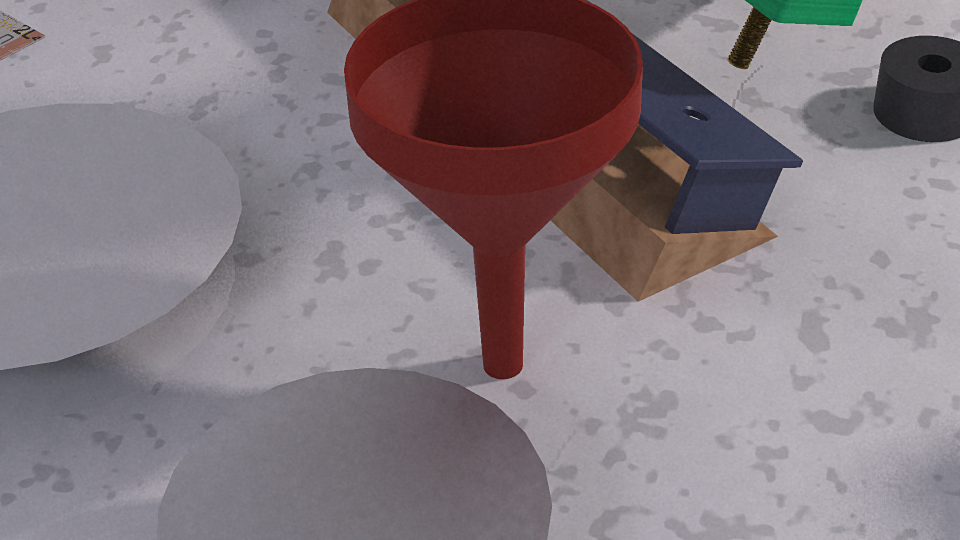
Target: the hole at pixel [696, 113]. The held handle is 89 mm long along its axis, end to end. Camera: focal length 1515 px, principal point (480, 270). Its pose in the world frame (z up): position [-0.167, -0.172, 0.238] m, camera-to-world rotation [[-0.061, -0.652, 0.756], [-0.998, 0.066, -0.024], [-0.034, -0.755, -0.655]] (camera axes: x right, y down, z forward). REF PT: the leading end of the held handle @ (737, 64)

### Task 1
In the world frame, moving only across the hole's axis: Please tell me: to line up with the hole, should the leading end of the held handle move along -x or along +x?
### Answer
-x
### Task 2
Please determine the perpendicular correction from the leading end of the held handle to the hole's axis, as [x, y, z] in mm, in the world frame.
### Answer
[-25.2, 13.4, 9.8]
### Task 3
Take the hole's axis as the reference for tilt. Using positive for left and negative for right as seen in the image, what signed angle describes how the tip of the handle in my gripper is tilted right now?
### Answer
4°
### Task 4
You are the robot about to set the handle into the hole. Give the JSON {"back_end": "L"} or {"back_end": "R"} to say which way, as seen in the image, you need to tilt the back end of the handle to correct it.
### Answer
{"back_end": "L"}
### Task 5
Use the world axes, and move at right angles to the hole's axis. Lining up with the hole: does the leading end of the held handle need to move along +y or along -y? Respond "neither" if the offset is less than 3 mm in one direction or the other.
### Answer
+y
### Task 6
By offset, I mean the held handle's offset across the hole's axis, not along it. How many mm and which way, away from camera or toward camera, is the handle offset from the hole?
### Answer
29.8 mm away from the camera.
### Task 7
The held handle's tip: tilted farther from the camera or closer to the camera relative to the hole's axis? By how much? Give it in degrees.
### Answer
Farther, 2°
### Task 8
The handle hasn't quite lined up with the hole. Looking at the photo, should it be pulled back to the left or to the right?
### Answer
It should be pulled back to the left.
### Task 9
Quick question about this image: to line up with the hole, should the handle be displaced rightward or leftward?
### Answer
It should be displaced leftward.
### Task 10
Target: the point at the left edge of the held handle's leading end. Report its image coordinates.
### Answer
(727, 59)
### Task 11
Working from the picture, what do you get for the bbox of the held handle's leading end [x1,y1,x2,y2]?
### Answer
[727, 58, 747, 69]
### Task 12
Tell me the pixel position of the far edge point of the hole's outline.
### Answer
(697, 109)
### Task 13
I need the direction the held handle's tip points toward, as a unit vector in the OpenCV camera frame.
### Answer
[-0.34, 0.80, 0.50]
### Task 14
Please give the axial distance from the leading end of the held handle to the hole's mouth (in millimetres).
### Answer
6.0 mm
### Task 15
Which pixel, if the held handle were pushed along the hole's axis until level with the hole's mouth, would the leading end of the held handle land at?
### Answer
(728, 85)
